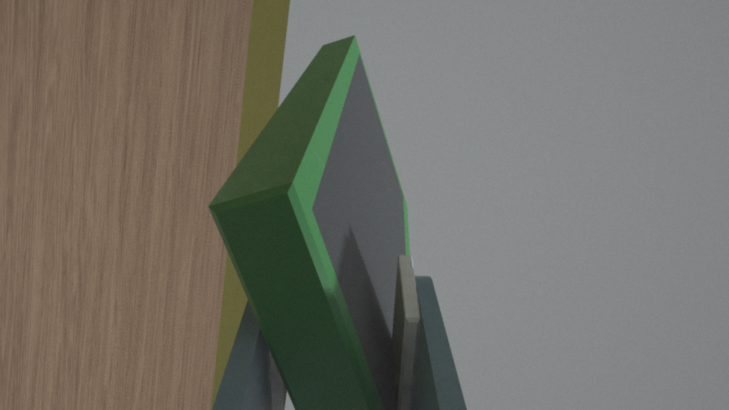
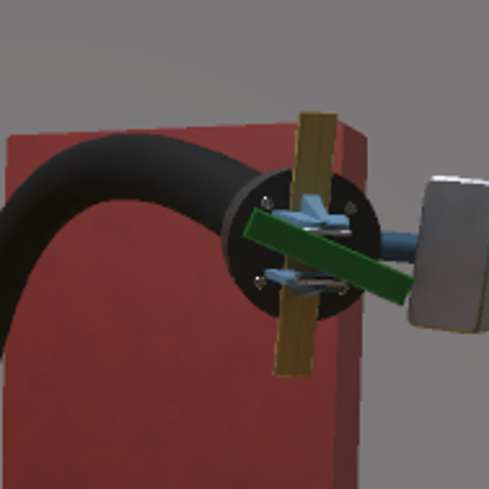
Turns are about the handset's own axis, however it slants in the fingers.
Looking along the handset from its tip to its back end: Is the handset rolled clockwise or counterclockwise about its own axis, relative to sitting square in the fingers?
Clockwise

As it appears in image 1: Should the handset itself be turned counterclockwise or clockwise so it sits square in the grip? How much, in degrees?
Clockwise, 19.2°

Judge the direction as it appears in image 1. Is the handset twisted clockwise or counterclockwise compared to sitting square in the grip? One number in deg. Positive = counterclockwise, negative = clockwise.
19.2

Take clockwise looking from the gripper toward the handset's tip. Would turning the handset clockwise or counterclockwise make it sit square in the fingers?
Clockwise
